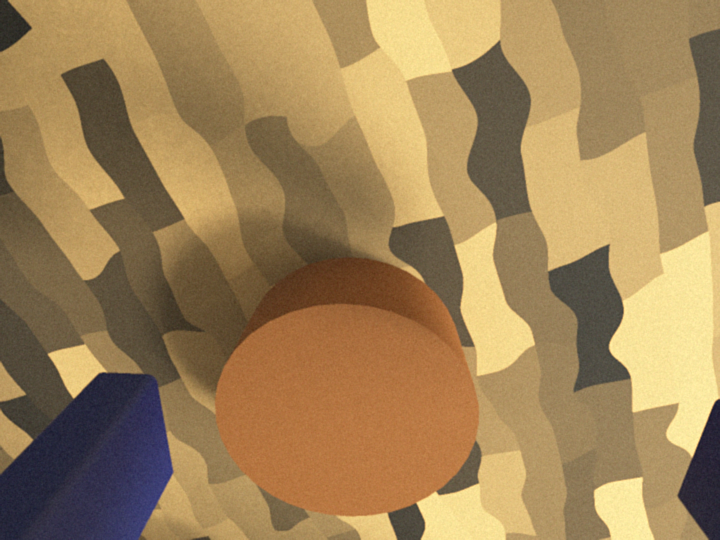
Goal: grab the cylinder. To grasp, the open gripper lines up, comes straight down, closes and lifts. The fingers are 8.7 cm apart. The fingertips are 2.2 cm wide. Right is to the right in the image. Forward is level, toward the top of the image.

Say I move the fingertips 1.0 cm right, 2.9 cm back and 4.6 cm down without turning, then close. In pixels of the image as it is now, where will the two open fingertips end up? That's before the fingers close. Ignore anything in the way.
(286, 396) and (593, 409)

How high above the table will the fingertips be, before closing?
1.5 cm

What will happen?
A finger hits the cylinder on the way in.

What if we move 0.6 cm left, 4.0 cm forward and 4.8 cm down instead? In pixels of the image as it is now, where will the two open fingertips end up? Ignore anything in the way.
(203, 147) and (578, 157)

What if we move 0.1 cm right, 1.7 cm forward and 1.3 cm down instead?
(186, 304) and (674, 321)

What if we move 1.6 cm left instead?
(74, 425) and (592, 447)

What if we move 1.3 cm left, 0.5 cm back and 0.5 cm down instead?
(114, 425) and (592, 446)
